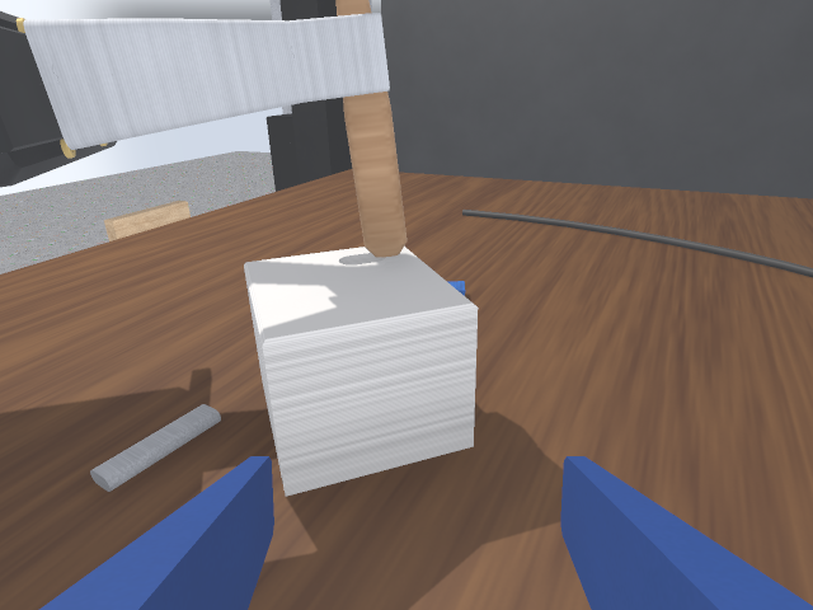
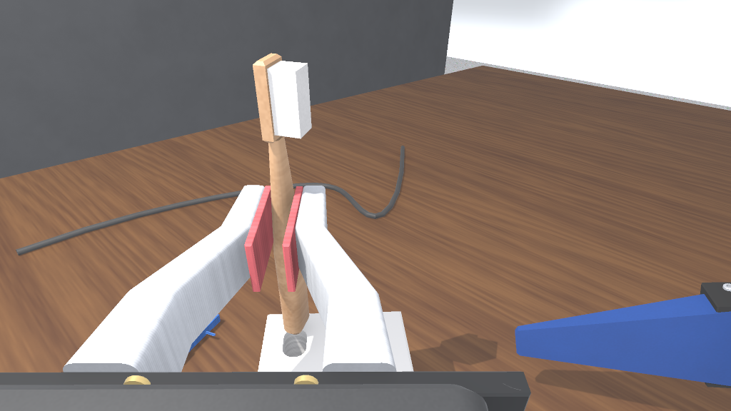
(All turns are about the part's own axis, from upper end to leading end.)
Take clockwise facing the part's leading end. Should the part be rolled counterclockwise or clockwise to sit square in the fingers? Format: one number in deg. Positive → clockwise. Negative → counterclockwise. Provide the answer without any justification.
17

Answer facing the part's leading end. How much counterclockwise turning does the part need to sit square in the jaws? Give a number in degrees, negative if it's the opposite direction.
-17

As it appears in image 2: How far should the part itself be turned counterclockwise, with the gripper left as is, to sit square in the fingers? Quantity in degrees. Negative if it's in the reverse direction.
17

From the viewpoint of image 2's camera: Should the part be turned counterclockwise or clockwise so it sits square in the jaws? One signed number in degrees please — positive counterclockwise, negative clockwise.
17
